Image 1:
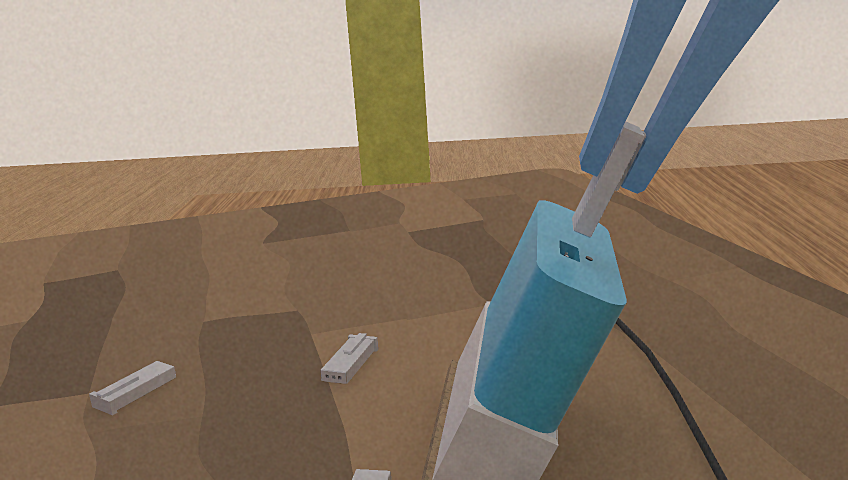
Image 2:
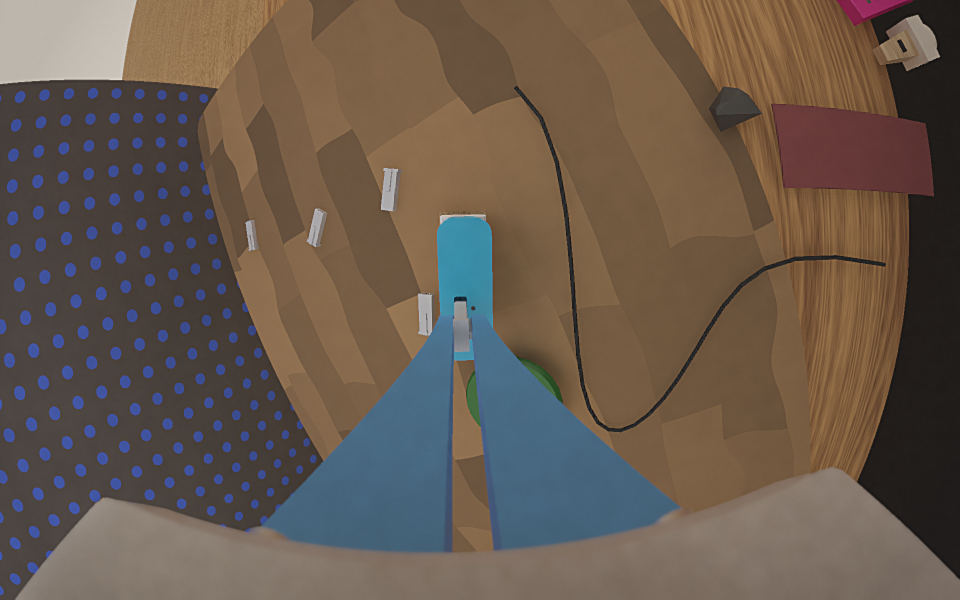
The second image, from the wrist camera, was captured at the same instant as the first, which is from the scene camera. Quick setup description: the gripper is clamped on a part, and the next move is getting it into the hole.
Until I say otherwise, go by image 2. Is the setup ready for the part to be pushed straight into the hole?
Yes. It's lined up and straight, so slide it straight in.

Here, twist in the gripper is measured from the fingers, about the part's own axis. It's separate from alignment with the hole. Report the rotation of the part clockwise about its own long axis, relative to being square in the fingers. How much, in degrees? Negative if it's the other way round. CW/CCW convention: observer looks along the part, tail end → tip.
0
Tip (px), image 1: (580, 228)
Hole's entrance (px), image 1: (569, 250)
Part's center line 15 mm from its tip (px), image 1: (606, 177)
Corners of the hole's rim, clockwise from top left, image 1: (559, 239), (578, 248), (580, 262), (560, 254)
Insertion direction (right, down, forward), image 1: [-0.36, 0.86, 0.36]
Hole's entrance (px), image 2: (460, 308)
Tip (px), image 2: (460, 313)
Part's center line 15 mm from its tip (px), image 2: (461, 323)
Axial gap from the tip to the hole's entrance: 7.0 mm
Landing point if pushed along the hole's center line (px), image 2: (460, 308)
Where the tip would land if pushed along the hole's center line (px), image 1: (569, 250)

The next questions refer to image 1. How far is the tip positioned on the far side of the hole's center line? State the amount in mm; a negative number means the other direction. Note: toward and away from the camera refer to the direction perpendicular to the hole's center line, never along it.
0.0

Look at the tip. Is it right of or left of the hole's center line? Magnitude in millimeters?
0.0 mm
